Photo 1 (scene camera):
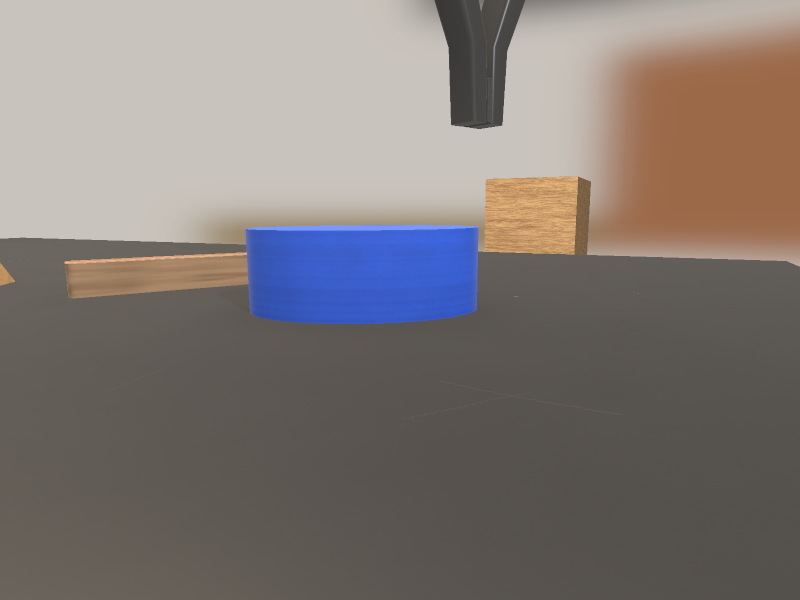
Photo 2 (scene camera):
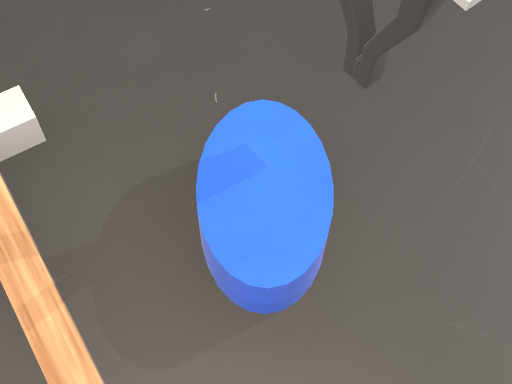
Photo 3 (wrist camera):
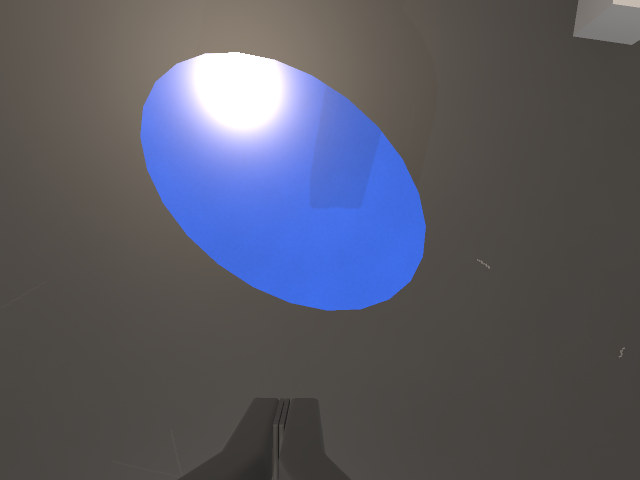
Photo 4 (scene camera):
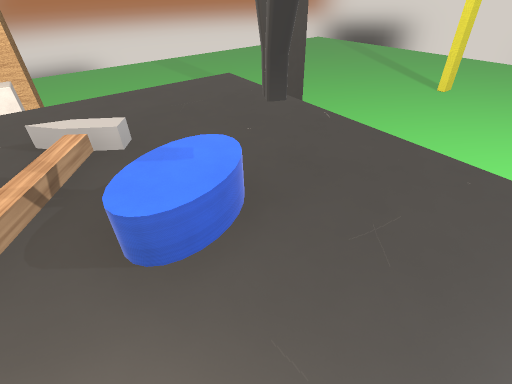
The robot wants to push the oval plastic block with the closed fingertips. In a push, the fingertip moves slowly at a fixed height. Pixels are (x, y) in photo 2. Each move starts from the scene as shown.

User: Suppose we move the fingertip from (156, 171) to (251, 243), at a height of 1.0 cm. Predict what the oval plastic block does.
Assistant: It slides, and turns counterclockwise by about 35° (seen from above).

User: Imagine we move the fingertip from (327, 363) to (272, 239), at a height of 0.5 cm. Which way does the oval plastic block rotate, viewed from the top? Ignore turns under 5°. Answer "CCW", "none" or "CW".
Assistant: none

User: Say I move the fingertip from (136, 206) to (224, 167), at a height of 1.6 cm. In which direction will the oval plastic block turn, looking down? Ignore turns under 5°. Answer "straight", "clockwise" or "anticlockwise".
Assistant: clockwise

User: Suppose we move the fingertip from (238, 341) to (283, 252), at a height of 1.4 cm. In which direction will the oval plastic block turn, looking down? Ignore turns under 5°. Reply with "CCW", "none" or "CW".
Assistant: CCW

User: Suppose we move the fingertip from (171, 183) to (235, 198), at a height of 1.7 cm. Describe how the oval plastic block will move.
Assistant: It slides along with almost no turn.

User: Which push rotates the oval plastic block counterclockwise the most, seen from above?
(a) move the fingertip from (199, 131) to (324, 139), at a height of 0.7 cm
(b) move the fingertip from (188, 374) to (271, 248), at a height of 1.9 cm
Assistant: (b)
